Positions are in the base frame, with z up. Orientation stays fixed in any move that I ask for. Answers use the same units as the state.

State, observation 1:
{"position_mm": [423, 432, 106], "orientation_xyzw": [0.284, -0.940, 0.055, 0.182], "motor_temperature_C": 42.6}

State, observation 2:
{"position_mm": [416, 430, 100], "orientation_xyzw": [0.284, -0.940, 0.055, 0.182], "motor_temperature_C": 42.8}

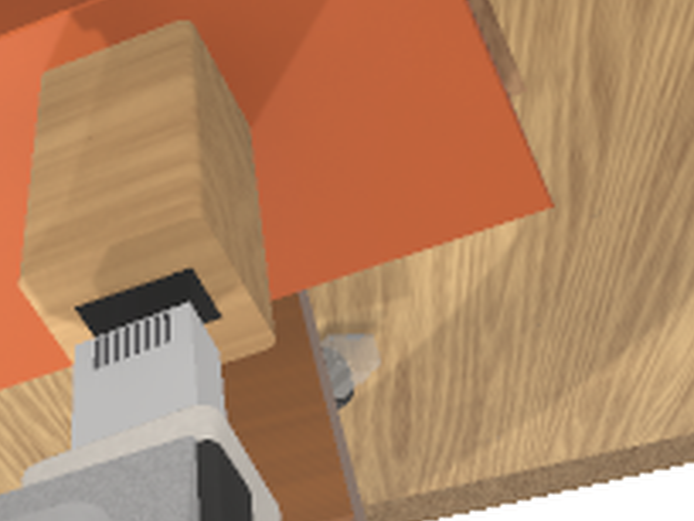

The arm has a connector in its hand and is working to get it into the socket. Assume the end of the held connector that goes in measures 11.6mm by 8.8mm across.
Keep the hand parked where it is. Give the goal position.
[416, 430, 100]
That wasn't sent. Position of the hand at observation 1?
[423, 432, 106]
